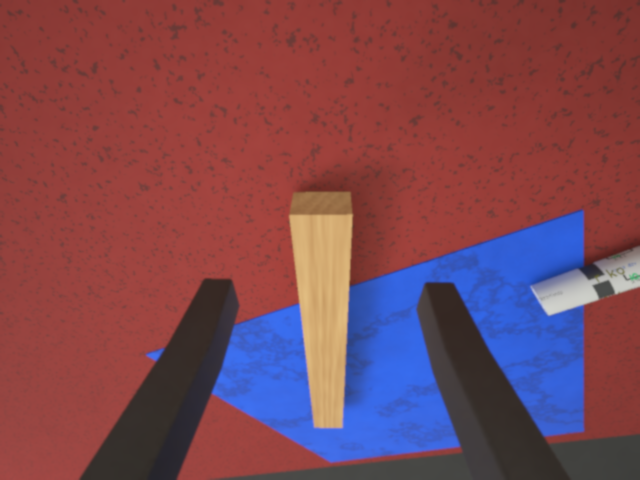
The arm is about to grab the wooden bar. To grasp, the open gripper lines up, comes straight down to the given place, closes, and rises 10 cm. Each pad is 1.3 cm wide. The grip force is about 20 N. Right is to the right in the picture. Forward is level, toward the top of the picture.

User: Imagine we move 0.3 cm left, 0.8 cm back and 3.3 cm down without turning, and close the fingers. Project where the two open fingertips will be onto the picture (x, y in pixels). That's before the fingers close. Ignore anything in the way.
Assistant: [252, 241] and [390, 242]

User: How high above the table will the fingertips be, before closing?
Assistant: 1.9 cm

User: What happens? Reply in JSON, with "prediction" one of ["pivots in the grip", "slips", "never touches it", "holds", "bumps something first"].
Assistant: {"prediction": "never touches it"}
